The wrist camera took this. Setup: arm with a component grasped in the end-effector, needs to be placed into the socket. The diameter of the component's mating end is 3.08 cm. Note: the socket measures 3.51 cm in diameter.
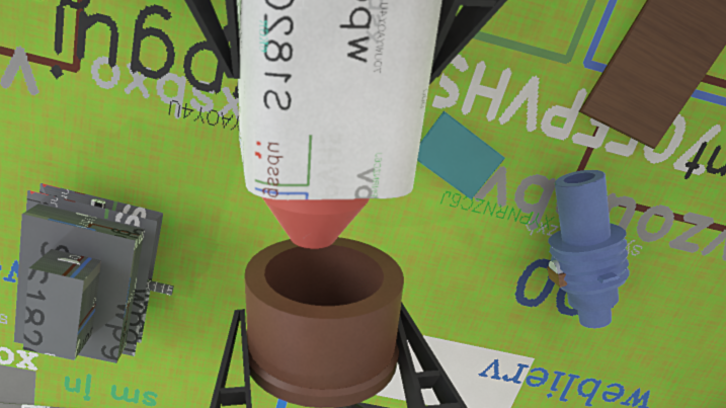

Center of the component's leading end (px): [312, 238]
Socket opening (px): [323, 272]
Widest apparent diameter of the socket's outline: 119 px
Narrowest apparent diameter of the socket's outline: 62 px
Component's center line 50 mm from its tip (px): [322, 55]
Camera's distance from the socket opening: 15.9 cm
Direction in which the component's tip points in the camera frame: [-0.03, 0.86, 0.51]
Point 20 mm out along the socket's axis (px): [326, 210]
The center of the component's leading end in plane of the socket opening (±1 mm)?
No
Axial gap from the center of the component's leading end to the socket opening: 8.4 mm
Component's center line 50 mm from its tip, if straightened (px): [317, 56]
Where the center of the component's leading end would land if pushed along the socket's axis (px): [311, 263]
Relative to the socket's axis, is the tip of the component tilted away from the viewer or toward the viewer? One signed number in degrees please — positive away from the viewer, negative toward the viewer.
-2.1
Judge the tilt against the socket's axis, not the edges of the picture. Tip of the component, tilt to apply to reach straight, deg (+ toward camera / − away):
-2.1°
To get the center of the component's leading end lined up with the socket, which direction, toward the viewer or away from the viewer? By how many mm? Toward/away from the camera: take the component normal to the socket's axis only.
Toward, 4.8 mm
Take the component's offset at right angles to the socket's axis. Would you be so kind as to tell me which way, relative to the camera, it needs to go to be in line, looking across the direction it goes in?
Toward the camera
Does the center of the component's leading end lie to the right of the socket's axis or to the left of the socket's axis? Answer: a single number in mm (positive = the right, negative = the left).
-3.7
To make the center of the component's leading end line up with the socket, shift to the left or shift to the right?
Right
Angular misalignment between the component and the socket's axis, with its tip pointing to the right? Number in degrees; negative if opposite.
-1.4
